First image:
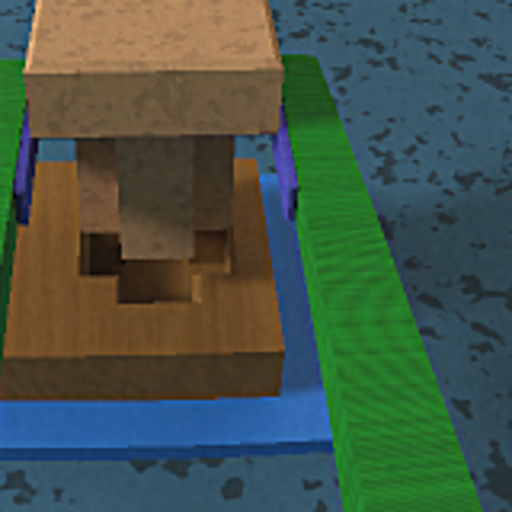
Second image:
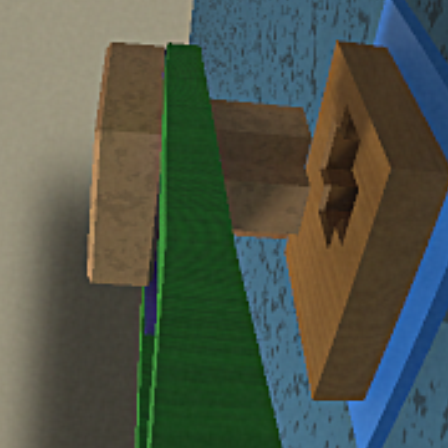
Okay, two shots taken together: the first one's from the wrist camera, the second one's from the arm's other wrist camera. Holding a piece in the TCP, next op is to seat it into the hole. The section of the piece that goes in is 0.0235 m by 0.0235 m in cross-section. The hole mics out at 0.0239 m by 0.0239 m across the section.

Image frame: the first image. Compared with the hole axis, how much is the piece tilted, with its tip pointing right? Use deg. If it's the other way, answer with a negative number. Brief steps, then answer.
Tip at [156, 208]
30 mm back along its center line: [153, 49]
If it were straight, that would be at [154, 49]
The difference has a component of 0.9 px left
At about 6.98 px/mm, that's 0.9 / 6.98 = 0.1 mm
Its tail end leans asin(0.1 / 30) = 0° that way
Answer: 0

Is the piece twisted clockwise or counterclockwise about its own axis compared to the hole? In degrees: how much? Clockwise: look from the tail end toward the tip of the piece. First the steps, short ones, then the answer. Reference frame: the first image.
Across its tip, its midline runs from [83, 209] to [229, 206]
Matched to the hole, that would run from [83, 209] to [229, 206]
So it's rolled about 0°
Answer: 0°
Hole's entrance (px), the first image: [157, 247]
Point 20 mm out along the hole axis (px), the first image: [155, 151]
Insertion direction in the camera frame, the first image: [-0.03, 0.81, 0.59]
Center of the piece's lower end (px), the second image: [295, 174]
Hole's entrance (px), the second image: [337, 178]
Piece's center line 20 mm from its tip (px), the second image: [192, 165]
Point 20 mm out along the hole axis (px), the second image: [236, 169]
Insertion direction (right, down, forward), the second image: [0.99, 0.08, 0.14]
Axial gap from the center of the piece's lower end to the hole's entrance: 8.5 mm
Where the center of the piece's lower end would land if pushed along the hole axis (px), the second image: [337, 178]
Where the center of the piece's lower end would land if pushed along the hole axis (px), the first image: [157, 246]

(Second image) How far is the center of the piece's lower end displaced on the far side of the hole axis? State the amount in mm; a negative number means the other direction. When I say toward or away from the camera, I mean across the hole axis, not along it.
0.1
